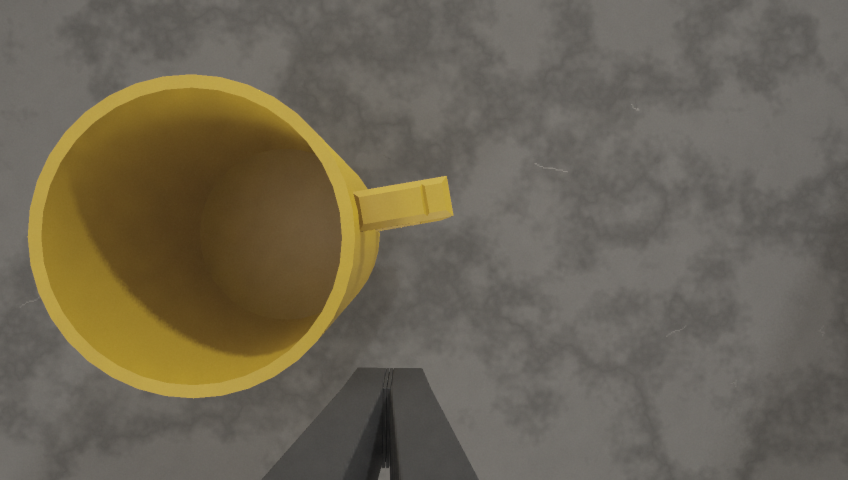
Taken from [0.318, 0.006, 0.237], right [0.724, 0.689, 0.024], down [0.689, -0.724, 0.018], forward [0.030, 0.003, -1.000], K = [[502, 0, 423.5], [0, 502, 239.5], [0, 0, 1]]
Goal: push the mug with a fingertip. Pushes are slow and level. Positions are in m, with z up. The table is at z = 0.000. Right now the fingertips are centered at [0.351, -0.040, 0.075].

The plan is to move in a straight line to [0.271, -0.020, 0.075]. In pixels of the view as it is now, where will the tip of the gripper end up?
[249, 187]

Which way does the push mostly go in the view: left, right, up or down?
up

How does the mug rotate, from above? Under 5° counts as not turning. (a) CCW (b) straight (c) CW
a

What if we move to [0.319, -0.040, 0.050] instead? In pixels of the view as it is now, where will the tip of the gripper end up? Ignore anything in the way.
[329, 321]

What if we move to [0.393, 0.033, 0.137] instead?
[770, 387]

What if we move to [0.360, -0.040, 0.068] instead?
[408, 412]

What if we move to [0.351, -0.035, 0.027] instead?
[402, 355]
